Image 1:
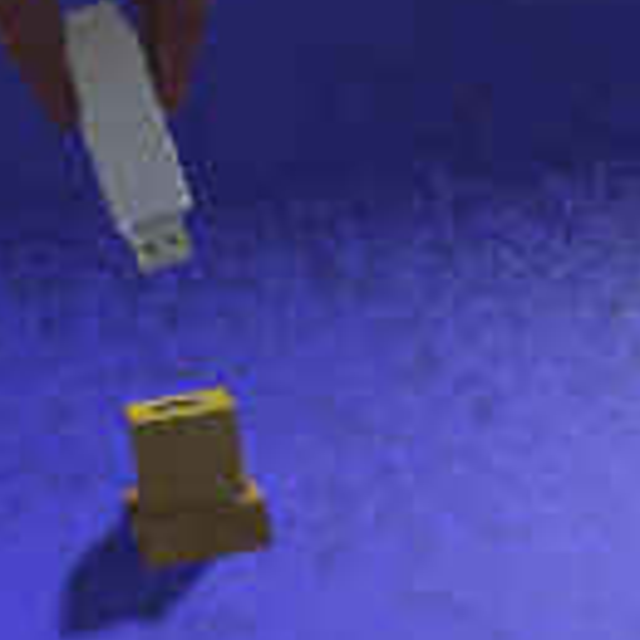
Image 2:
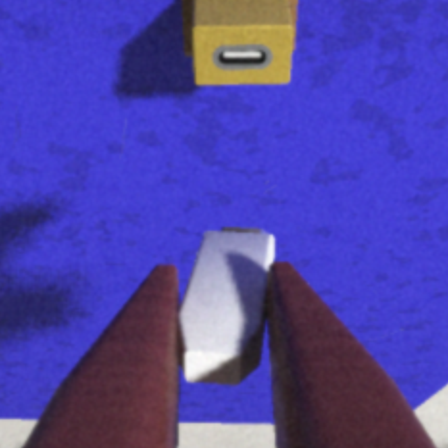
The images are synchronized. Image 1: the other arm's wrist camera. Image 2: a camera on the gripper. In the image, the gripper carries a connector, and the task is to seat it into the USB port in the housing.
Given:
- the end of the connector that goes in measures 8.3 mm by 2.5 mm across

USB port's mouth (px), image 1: (179, 404)
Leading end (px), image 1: (168, 266)
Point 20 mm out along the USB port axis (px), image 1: (161, 287)
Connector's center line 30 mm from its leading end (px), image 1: (105, 70)
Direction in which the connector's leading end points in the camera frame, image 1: [0.30, 0.93, 0.21]
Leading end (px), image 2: (242, 233)
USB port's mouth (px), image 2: (242, 57)
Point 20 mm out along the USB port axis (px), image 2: (246, 123)
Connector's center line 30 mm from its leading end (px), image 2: (221, 330)
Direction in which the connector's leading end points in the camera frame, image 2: [0.11, -0.49, 0.87]
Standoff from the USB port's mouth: 0.0270 m
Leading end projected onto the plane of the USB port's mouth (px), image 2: (238, 138)
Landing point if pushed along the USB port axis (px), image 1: (192, 434)
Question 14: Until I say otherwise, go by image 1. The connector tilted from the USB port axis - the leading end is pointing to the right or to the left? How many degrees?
Right, 10°
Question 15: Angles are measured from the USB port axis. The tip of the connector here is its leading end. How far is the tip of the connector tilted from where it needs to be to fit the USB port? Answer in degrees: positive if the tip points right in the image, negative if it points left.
+10°
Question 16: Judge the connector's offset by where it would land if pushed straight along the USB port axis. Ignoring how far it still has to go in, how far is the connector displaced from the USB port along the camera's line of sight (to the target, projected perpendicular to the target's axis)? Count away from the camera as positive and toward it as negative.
-17.8 mm
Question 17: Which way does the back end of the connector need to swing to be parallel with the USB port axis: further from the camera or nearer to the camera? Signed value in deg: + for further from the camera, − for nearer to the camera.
-16
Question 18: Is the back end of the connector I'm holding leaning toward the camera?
No.
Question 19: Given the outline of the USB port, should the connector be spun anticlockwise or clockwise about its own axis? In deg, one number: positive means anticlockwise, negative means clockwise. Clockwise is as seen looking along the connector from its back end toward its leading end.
0
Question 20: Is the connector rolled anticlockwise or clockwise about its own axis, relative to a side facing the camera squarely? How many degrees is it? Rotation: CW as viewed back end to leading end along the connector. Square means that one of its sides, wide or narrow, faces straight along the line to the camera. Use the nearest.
Can't tell exactly from this view: probably between 1° clockwise and 41° anticlockwise. I'd look again from closer, or from another side.
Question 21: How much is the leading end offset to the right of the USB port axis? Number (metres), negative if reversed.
0.0014
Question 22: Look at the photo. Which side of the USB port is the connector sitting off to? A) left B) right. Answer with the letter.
B
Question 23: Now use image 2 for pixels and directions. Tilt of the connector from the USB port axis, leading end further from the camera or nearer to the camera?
Further
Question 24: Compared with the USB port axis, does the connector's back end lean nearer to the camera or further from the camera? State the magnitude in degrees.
Nearer, 17°
